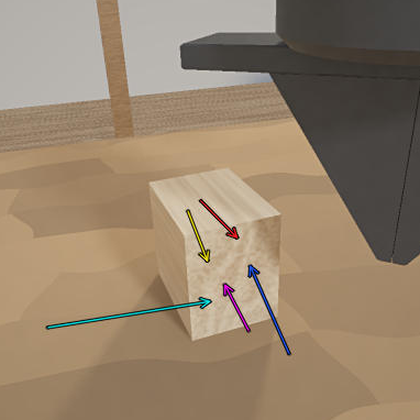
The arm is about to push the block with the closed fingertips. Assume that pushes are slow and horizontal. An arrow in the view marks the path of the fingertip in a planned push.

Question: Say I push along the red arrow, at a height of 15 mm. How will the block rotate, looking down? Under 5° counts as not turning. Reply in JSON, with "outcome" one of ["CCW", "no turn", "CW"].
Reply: {"outcome": "CW"}
